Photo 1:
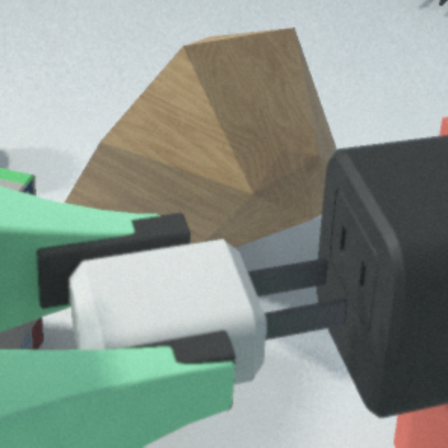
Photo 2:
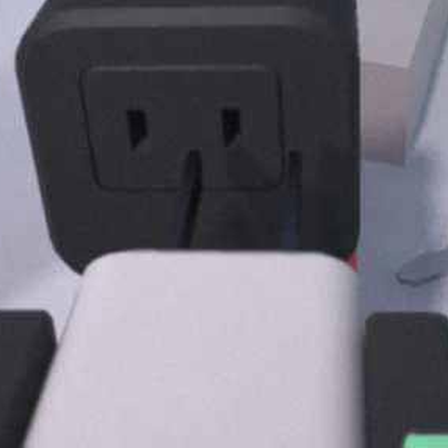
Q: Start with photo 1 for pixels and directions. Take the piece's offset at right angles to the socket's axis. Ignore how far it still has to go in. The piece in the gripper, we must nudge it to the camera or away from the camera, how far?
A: Away from the camera, 6.6 mm.
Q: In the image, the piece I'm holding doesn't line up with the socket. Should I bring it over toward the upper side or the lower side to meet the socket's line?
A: upper
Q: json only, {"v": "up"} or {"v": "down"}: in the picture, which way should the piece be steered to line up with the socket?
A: {"v": "up"}
